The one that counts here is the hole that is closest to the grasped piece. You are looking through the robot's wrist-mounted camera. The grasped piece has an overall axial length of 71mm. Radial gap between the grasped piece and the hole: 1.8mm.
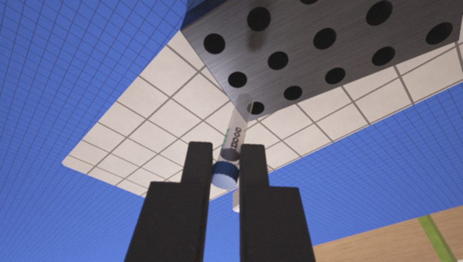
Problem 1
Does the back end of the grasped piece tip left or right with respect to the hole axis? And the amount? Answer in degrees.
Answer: Left, 12°
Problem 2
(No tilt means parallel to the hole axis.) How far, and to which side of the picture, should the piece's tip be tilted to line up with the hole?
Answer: 12° to the left
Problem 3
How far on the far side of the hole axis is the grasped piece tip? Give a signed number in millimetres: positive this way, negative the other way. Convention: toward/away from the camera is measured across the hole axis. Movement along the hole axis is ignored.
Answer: -1.0
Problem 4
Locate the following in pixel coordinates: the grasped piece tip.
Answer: [245, 99]
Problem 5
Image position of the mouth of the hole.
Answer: [237, 80]
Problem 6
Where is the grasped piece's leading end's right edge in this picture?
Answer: [252, 100]
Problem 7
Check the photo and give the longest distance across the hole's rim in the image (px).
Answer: 20 px
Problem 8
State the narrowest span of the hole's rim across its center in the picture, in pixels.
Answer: 16 px
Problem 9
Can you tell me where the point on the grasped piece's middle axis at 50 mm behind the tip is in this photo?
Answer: [230, 152]
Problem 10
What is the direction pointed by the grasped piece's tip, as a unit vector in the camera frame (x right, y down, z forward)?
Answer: [0.21, -0.72, 0.67]
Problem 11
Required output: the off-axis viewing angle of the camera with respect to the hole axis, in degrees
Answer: 34°
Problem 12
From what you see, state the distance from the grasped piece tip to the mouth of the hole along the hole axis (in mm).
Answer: 27.2 mm
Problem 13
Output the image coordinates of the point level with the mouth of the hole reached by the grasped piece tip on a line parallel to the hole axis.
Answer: [244, 78]
